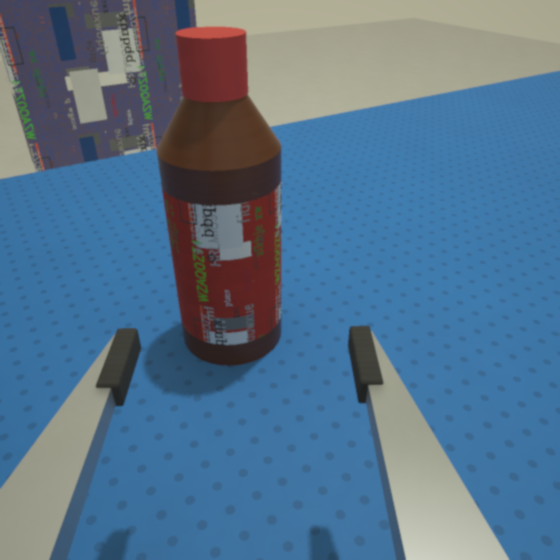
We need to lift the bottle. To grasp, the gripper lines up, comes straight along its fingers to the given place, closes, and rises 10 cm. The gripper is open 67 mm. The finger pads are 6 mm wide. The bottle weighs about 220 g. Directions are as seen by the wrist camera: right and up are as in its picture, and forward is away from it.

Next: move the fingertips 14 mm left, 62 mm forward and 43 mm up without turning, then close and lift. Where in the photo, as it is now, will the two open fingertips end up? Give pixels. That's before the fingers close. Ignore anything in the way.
[148, 225] and [298, 224]

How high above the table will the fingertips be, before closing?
82 mm

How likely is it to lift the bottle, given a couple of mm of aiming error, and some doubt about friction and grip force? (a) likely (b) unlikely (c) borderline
b

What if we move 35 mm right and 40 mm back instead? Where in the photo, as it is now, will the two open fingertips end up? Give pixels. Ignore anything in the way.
[236, 356] and [511, 353]

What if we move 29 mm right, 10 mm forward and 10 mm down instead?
[234, 363] and [429, 361]

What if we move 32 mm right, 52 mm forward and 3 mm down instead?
[249, 330] and [407, 328]

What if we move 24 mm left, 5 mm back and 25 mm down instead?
[57, 421] and [272, 418]

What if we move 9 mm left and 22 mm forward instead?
[133, 331] and [317, 329]

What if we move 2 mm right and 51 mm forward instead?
[178, 324] and [337, 322]

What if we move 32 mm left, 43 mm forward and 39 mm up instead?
[91, 230] and [255, 229]
